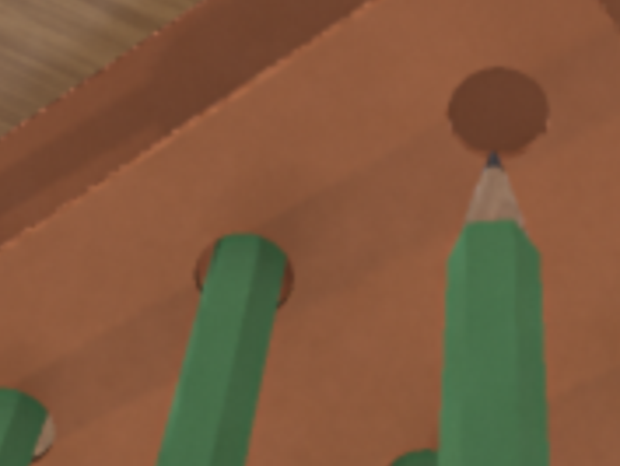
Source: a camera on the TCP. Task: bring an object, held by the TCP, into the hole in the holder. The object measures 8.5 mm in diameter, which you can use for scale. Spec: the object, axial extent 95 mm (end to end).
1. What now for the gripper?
It's lined up and straight, so push it straight in.

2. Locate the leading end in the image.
(493, 155)

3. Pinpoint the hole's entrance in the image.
(498, 113)

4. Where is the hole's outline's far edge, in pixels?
(498, 159)

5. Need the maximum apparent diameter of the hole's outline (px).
102 px

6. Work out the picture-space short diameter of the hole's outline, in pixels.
92 px

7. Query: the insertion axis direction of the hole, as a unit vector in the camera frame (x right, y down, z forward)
[0.00, -0.36, 0.93]

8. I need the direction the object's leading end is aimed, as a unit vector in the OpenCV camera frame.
[0.00, -0.37, 0.93]

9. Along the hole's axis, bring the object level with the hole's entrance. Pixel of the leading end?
(493, 117)

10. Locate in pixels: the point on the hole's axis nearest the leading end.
(498, 151)
